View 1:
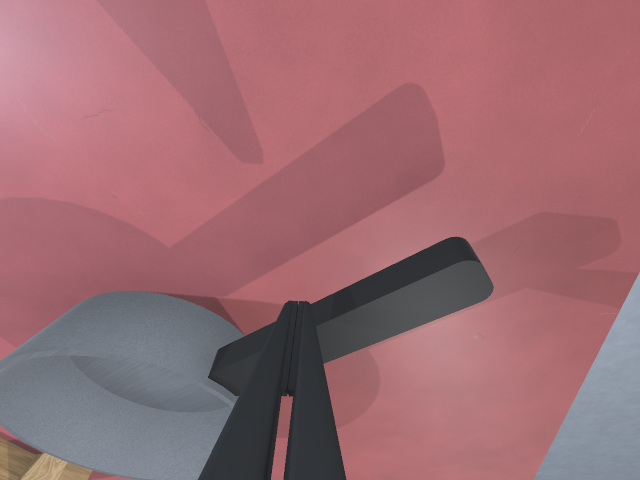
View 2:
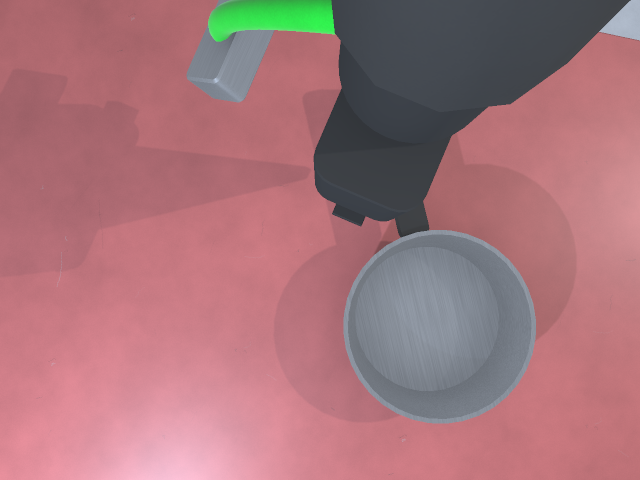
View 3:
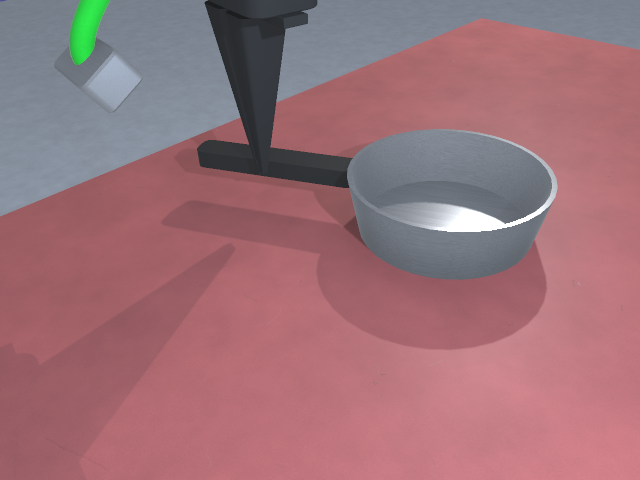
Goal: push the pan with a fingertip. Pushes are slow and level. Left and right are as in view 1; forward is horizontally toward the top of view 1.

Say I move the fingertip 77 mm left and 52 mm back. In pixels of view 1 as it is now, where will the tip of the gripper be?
(145, 375)

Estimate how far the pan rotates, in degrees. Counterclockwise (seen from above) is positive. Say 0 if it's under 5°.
11

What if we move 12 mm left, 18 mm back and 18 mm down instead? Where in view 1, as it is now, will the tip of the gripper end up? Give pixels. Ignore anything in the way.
(277, 301)

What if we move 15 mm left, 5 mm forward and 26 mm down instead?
(269, 252)
